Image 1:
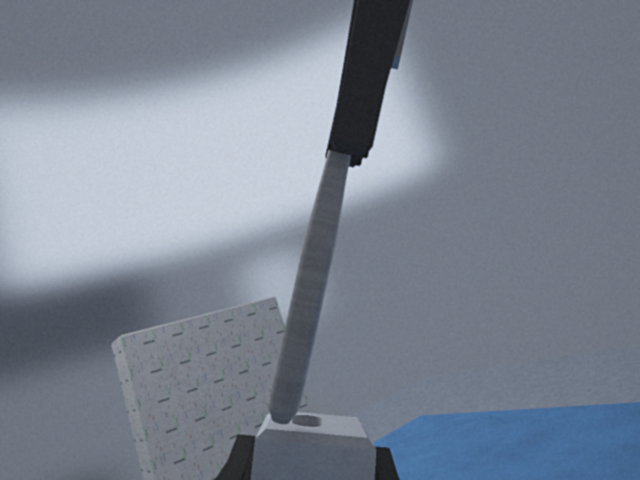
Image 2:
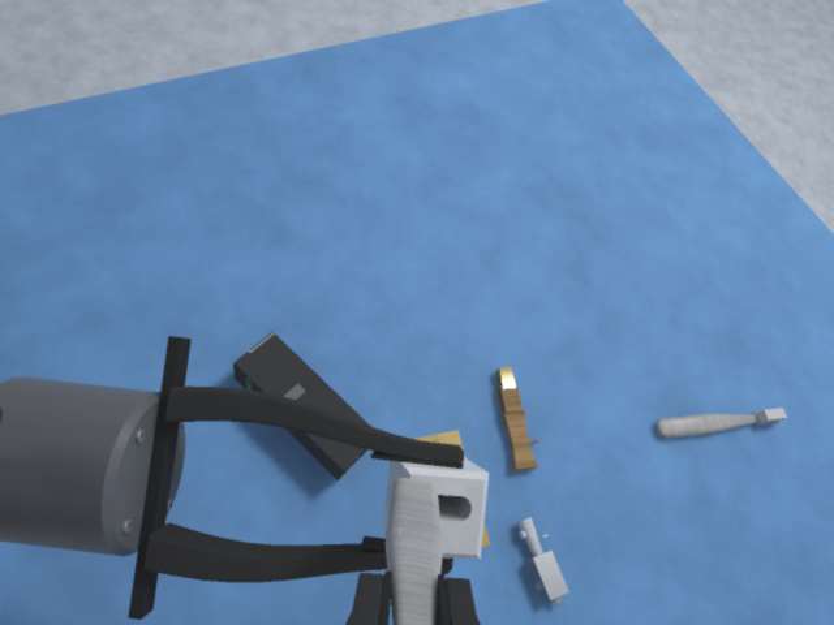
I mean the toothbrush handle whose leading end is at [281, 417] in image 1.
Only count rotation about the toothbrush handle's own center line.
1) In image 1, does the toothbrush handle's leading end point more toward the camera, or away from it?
Away

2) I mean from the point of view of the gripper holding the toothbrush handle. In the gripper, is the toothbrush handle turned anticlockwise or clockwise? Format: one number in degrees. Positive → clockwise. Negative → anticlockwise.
7.6

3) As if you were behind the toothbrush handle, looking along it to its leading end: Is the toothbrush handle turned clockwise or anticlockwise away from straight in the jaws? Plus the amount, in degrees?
7.6 degrees clockwise
